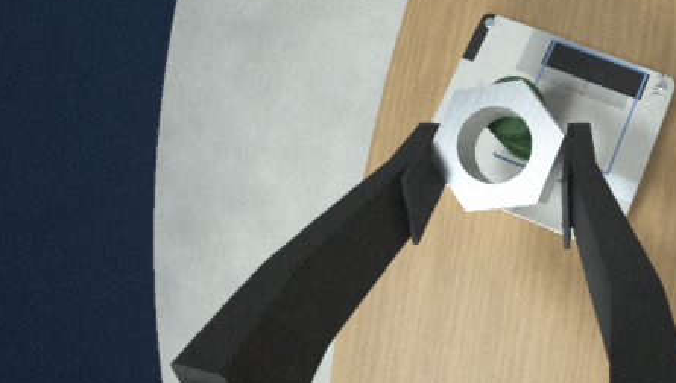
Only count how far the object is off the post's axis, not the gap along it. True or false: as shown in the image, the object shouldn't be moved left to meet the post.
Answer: False

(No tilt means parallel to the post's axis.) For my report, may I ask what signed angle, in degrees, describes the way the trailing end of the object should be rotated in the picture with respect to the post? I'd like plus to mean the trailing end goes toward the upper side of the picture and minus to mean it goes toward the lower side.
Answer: +6°

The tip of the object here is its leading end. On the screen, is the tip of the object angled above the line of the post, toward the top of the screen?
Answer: Yes

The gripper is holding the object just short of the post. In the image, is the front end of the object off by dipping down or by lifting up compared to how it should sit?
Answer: up

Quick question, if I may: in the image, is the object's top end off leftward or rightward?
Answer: It is off 4° leftward.

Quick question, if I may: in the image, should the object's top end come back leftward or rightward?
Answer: It should come back 4° rightward.

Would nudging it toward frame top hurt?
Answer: No

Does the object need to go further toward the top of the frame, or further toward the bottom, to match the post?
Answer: Further toward the top

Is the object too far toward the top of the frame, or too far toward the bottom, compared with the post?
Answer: Too far toward the bottom
